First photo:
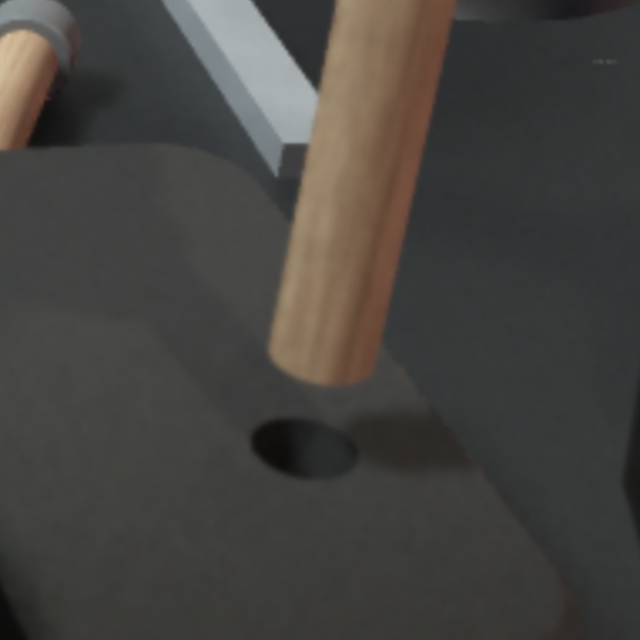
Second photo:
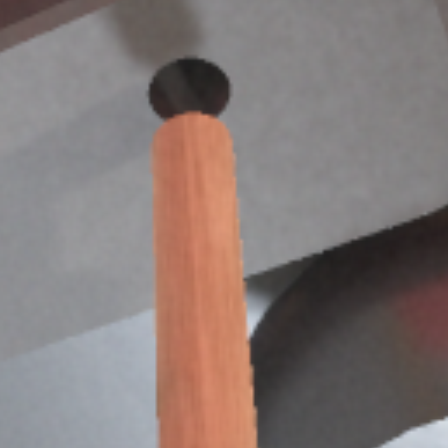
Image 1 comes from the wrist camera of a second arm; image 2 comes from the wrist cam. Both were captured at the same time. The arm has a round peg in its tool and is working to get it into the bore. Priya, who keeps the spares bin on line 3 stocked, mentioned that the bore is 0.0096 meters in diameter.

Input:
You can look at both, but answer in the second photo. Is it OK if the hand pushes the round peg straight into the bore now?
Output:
Yes. It's lined up and straight, so guide it straight in.

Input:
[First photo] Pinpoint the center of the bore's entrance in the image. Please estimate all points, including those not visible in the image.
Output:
(304, 448)

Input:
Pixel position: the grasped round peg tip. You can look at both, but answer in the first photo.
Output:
(321, 356)

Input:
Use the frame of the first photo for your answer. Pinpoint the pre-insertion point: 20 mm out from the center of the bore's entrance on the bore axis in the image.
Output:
(345, 252)

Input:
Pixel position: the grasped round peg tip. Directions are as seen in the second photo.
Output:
(191, 146)

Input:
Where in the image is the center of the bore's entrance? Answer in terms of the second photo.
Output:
(189, 93)

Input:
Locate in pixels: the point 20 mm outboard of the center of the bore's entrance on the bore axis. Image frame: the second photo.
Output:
(195, 206)

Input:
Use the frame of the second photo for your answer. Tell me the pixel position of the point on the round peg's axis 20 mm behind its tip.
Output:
(198, 270)

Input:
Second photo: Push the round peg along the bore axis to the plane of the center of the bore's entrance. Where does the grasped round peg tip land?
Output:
(189, 94)

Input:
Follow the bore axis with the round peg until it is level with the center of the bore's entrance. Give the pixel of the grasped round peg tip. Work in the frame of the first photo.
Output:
(302, 448)

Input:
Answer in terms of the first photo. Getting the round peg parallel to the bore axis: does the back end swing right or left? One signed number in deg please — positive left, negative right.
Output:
0.0
